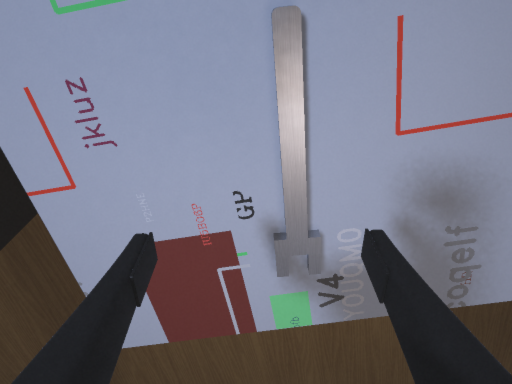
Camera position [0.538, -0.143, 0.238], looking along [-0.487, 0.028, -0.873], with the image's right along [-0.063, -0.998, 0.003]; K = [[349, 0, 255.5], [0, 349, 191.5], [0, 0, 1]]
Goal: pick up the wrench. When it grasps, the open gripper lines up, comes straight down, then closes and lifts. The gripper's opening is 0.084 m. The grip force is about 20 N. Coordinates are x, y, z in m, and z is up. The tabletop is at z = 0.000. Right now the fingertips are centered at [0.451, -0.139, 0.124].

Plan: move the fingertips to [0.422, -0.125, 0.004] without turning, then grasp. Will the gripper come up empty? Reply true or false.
true

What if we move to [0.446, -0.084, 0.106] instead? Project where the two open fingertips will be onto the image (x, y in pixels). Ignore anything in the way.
[50, 234] and [231, 231]

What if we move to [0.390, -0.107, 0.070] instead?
[146, 271] and [279, 269]

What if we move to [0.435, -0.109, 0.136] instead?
[81, 299] and [291, 296]

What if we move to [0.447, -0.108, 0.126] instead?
[81, 260] and [286, 257]

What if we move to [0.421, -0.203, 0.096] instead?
[305, 251] and [470, 248]

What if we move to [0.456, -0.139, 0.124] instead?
[152, 234] and [363, 231]

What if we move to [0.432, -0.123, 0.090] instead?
[149, 236] and [311, 233]

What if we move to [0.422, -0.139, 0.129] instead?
[166, 304] and [359, 301]
